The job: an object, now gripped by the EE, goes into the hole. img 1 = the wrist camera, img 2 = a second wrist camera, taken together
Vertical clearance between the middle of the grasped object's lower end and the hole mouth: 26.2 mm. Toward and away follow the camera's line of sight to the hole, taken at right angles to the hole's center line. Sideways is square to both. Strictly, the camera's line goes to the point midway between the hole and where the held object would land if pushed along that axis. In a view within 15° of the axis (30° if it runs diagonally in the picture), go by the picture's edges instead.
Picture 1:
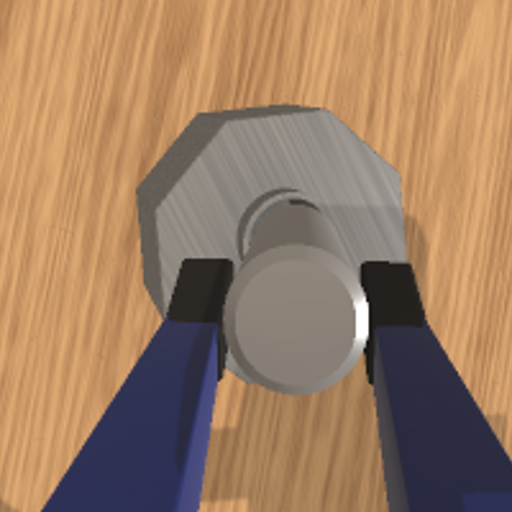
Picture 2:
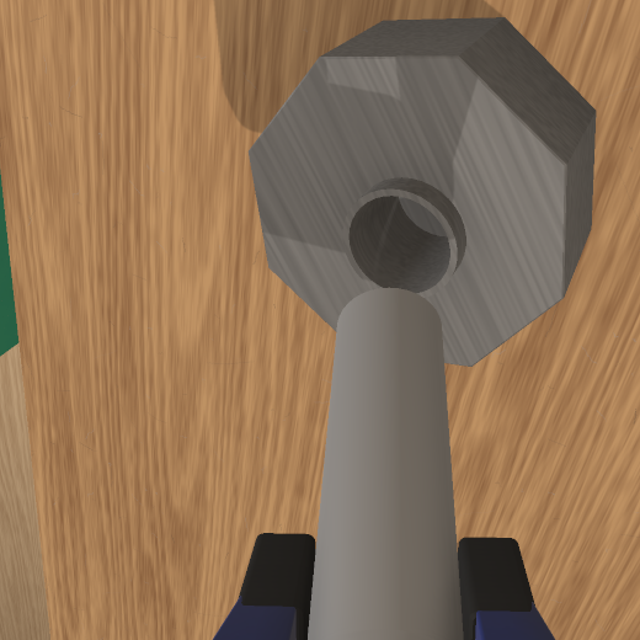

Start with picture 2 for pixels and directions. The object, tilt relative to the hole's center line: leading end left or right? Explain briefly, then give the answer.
Leading end at x=389, y=324
50 mm back along its center line: x=387, y=512
If it were straight, that would be at x=280, y=476
The difference has a component of 106.4 px right
At about 6.07 px/mm, that's 106.4 / 6.07 = 17.5 mm
Its rear end leans asin(17.5 / 50) = 20° that way, so its leading end points left
Final answer: left
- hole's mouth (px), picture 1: x=290, y=241
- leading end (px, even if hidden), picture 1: x=296, y=247
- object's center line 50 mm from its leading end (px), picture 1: x=296, y=284
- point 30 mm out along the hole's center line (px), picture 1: x=330, y=267
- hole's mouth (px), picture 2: x=398, y=246
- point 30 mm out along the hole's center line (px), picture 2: x=348, y=307
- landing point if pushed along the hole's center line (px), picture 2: x=428, y=269
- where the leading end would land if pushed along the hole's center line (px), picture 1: x=265, y=227
